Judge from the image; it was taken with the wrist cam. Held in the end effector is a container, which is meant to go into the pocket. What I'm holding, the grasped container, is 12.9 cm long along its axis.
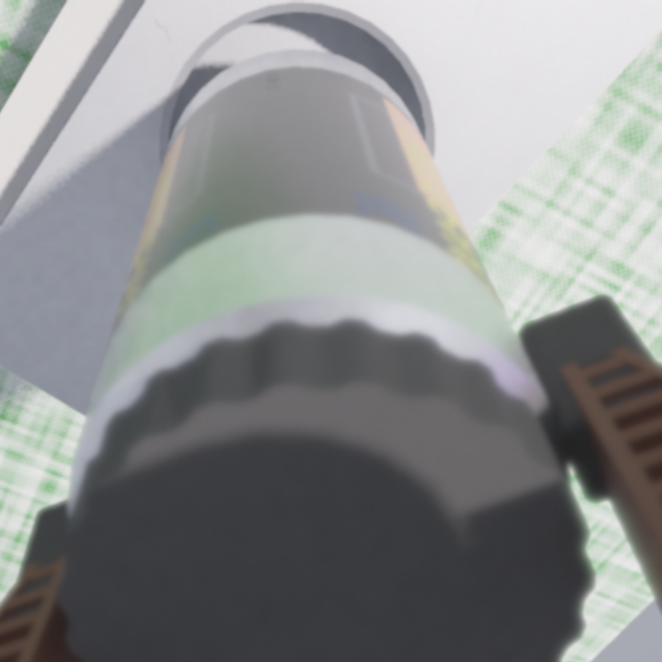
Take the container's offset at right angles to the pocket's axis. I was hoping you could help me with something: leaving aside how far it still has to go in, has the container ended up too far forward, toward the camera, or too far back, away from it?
back
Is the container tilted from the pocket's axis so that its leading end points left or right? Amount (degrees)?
0°
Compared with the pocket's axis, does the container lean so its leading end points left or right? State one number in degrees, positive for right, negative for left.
0
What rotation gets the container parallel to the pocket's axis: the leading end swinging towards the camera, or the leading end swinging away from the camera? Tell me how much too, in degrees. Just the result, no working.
Towards, 1°
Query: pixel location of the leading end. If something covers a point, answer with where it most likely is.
(295, 188)
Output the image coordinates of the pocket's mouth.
(297, 154)
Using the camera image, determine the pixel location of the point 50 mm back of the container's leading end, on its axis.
(302, 286)
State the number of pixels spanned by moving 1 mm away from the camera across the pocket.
4.5
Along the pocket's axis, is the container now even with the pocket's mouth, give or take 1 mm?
No
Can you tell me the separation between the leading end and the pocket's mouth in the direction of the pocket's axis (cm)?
1.77 cm
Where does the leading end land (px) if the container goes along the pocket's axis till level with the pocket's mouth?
(292, 161)
